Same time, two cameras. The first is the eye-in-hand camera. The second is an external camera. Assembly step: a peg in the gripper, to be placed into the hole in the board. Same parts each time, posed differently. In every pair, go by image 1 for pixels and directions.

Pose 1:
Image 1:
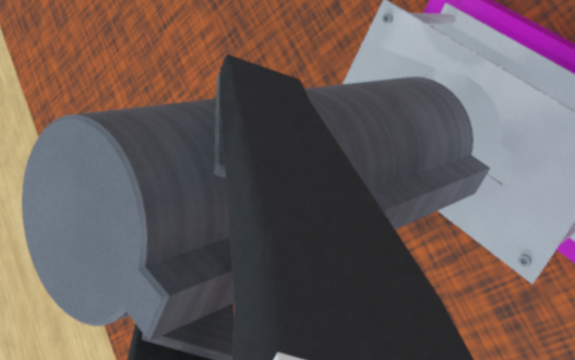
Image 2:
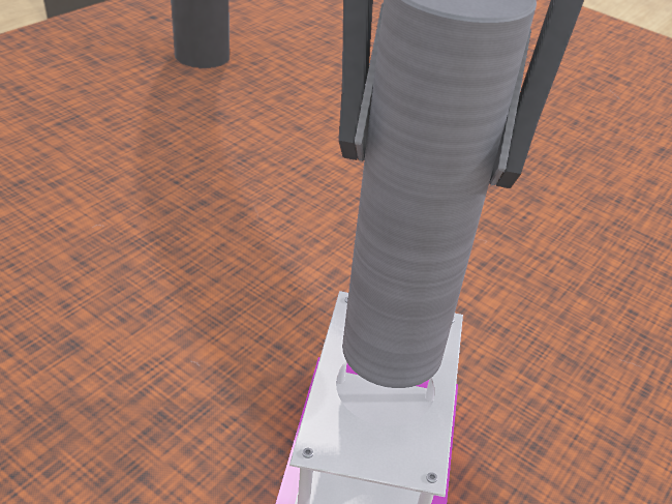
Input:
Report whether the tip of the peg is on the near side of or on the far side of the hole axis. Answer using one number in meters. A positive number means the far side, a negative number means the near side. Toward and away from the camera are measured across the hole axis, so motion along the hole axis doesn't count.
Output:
0.0000
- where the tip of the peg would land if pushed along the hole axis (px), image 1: (445, 127)

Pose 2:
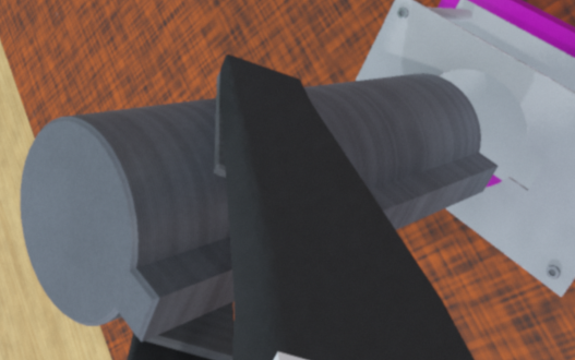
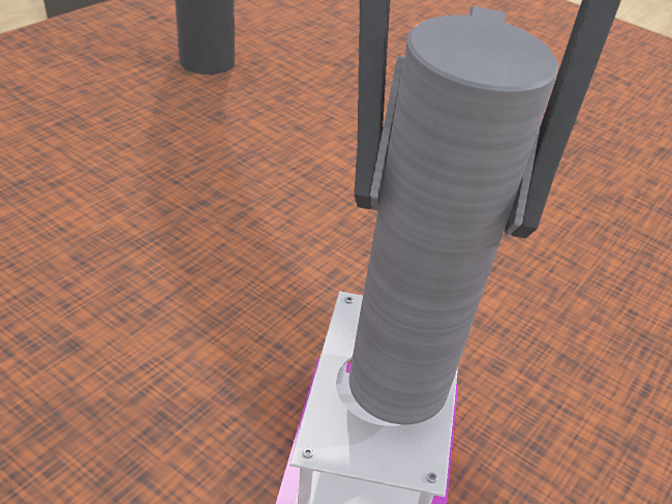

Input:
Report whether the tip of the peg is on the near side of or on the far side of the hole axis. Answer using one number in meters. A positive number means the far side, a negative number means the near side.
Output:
0.0086
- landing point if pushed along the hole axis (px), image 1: (440, 127)

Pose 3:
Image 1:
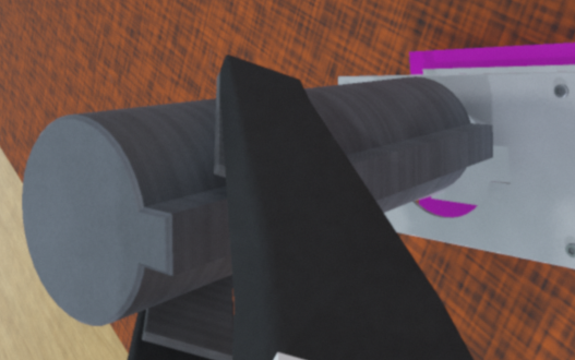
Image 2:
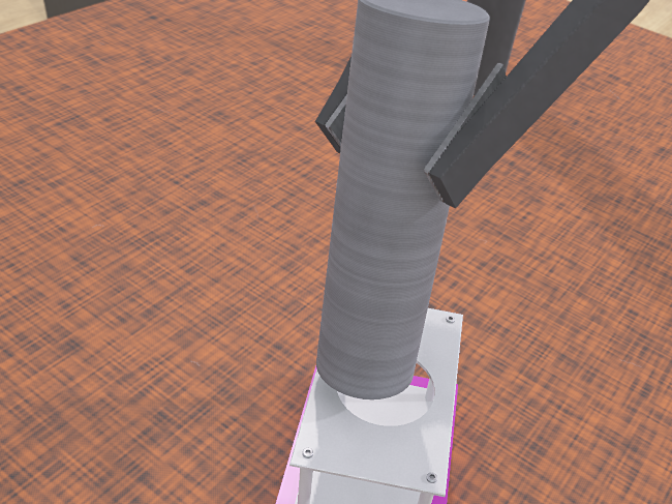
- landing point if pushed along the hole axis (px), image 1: (433, 131)
